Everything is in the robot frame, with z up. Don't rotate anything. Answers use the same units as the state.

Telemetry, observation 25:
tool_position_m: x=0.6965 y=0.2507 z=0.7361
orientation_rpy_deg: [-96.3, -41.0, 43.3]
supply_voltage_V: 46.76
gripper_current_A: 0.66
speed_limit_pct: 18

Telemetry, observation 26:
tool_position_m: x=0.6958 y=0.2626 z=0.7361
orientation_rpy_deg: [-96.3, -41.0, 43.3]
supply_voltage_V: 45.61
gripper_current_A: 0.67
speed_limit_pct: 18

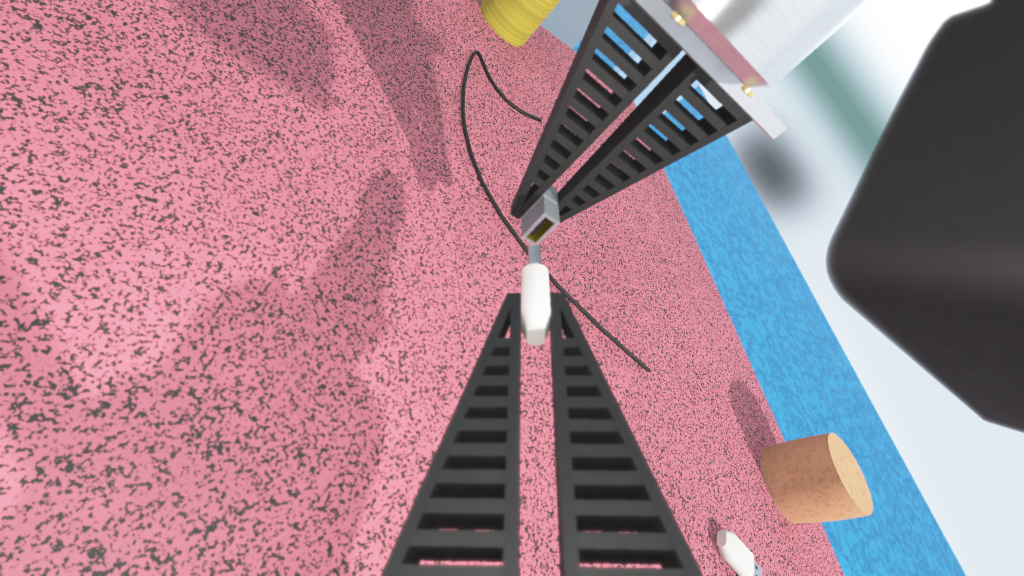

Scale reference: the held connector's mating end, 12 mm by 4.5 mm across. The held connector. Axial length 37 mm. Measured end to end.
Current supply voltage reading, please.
45.61 V

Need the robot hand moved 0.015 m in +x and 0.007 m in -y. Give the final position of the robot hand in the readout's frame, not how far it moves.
x=0.7108 y=0.2556 z=0.7361
